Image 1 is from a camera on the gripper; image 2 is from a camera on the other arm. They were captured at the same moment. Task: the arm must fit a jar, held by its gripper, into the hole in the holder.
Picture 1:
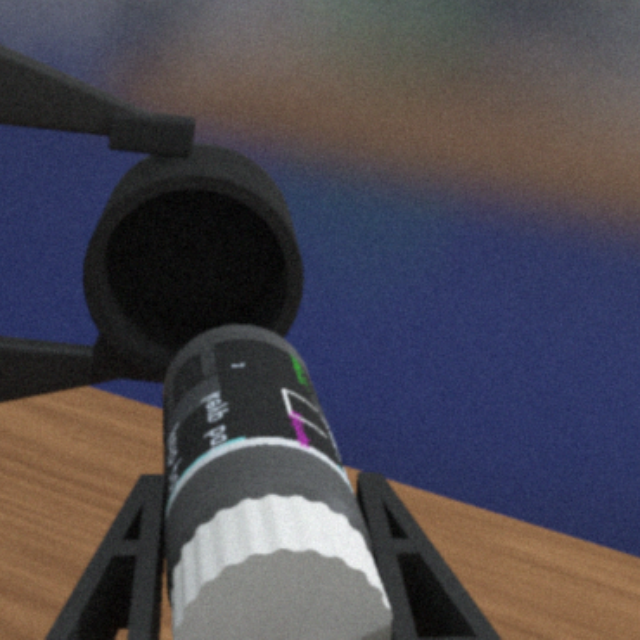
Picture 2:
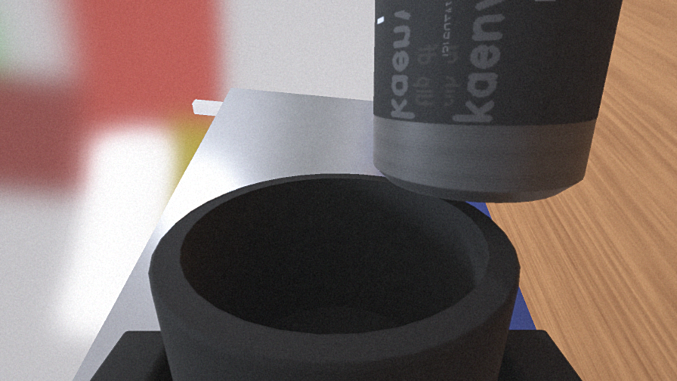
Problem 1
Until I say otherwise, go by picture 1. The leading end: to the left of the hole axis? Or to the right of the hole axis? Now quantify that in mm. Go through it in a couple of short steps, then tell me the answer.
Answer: Leading end at (236, 390), hole at (193, 281)
Gap along the axis ≈ 3.1 mm
Pushed straight in, it lands at (235, 383)
Its miss has a component of 44.0 px to the right
Scale that way ≈ 5.14 px/mm
Offset = 44.0 / 5.14 = 8.6 mm
Answer: right, 8.6 mm
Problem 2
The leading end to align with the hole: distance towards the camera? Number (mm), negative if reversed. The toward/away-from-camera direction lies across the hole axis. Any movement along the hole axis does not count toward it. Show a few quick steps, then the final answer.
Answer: Picture 1: leading end at (236, 390), hole at (193, 281)
Picture 2: leading end at (467, 175), hole at (333, 226)
Let g be the gap along the axis, d the offset away from picture 1's camera, and s the offset to the right in picture 1
s ≈ 8.6 mm
In picture 1 it looks 20.3 mm out along the axis: 0.32 g + 0.95 d - 0.07 s = 20.3
In picture 2 it looks 7.5 mm out along the axis: 0.89 g + 0.04 d + 0.46 s = 7.5
Solving: g = 3.0 mm, d = 21.0 mm
Answer: 21.0
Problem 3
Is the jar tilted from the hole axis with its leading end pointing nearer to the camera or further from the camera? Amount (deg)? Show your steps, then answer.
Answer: Leading end at (236, 390)
50 mm back along its center line: (263, 535)
If it were straight, that would be at (241, 537)
The difference has a component of 2.0 px nearer to the camera
At about 6.1 px/mm, that's 2.0 / 6.1 = 0.3 mm
Its back end leans asin(0.3 / 50) = 0° that way
Answer: 0 degrees
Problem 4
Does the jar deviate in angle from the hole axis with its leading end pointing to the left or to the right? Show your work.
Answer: Leading end at (236, 390)
50 mm back along its center line: (263, 535)
If it were straight, that would be at (241, 537)
The difference has a component of 22.6 px to the right
At about 6.9 px/mm, that's 22.6 / 6.9 = 3.3 mm
Its back end leans asin(3.3 / 50) = 4° that way, so its leading end points to the left
Answer: left
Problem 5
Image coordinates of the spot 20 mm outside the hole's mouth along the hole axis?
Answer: (190, 318)
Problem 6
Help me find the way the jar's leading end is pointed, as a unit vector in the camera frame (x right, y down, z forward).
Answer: [-0.08, -0.25, 0.97]
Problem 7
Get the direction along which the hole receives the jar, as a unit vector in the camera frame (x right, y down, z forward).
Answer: [-0.02, -0.25, 0.97]
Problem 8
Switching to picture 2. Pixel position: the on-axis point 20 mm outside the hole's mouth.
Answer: (332, 58)
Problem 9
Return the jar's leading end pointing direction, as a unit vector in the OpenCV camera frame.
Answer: [0.02, 0.95, 0.31]
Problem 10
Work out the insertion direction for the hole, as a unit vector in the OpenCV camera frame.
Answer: [0.01, 0.93, 0.37]
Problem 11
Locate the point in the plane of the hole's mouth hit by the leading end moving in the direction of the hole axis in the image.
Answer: (464, 194)
